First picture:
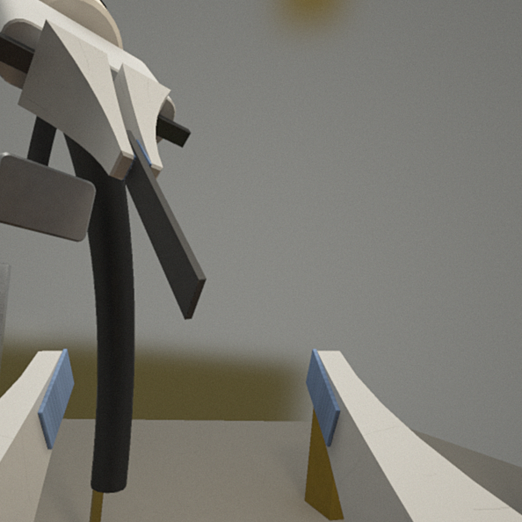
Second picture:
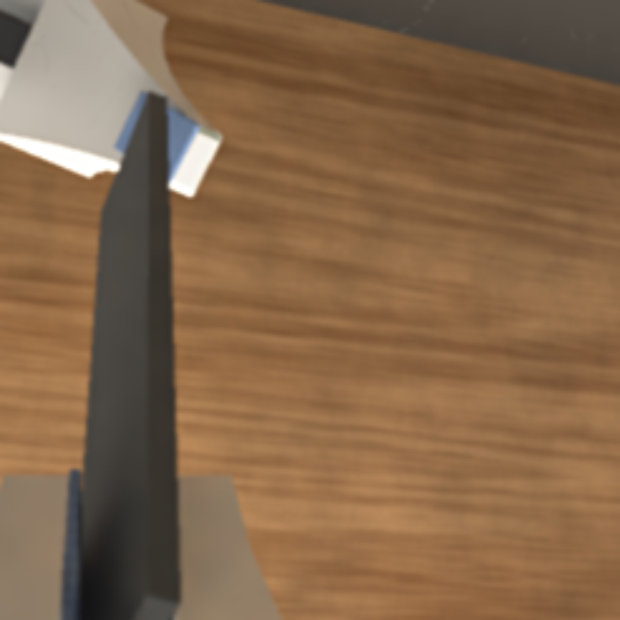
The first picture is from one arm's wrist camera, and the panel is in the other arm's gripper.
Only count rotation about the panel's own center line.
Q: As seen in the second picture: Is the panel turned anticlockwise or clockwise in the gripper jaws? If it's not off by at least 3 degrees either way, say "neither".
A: clockwise
